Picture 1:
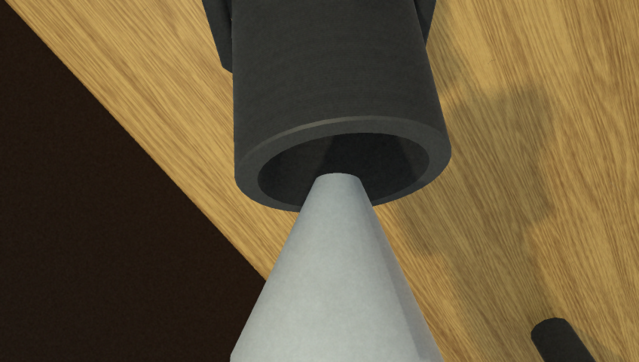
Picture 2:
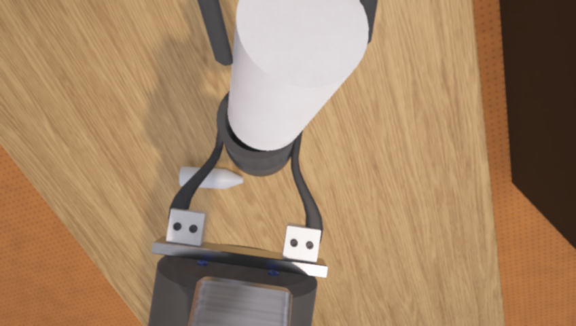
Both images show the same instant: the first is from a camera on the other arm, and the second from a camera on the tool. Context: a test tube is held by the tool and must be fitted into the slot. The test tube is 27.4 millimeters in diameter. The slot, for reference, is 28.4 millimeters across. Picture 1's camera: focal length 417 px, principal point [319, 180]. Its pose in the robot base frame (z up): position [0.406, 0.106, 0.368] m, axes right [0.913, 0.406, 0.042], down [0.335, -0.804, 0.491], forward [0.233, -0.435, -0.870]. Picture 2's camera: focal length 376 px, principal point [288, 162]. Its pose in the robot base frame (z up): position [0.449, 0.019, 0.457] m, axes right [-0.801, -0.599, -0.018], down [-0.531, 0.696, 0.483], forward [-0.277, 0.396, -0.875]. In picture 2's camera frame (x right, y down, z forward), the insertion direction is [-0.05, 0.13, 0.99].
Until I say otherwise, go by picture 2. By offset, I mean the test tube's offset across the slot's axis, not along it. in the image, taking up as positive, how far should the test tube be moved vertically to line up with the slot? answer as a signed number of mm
+5.5 mm
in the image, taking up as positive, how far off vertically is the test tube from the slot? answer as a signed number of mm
-5.5 mm
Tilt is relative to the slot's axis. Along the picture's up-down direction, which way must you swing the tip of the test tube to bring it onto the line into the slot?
Upward
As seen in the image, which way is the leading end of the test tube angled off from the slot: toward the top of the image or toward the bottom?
bottom
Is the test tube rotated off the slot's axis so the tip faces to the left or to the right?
Left
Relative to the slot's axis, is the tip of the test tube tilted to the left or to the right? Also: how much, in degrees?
Left, 7.5°
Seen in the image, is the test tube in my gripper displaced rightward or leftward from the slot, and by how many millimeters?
Rightward, 0.6 mm
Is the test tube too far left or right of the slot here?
right
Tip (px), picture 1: [337, 181]
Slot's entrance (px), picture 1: [343, 176]
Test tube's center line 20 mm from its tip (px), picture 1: [336, 320]
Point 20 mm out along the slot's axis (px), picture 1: [359, 299]
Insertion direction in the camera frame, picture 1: [-0.10, -0.91, 0.40]
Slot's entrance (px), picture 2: [258, 119]
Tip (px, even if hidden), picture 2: [259, 130]
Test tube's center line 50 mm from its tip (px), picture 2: [277, 86]
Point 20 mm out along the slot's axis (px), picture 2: [256, 106]
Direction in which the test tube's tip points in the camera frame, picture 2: [-0.18, 0.17, 0.97]
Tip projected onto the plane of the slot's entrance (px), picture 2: [259, 132]
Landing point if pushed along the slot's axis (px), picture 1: [335, 163]
